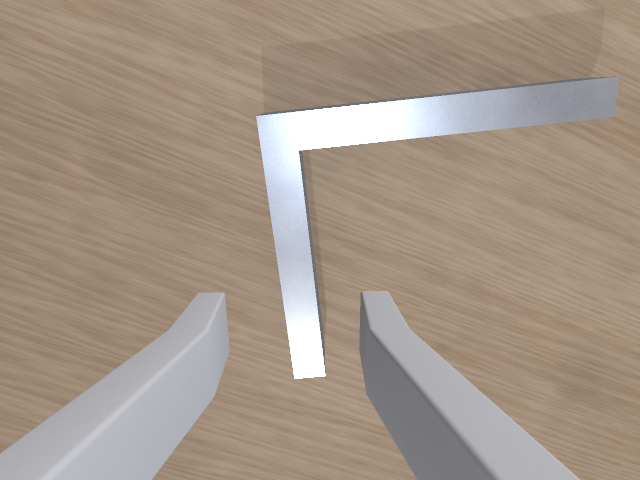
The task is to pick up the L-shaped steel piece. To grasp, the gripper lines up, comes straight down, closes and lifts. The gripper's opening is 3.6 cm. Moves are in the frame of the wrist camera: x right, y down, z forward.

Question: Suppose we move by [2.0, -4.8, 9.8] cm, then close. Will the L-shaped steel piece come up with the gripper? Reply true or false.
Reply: false

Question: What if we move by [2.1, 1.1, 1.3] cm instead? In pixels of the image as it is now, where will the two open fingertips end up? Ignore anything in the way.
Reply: [307, 350] and [426, 349]

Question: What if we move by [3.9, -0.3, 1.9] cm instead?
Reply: [364, 302] and [479, 301]
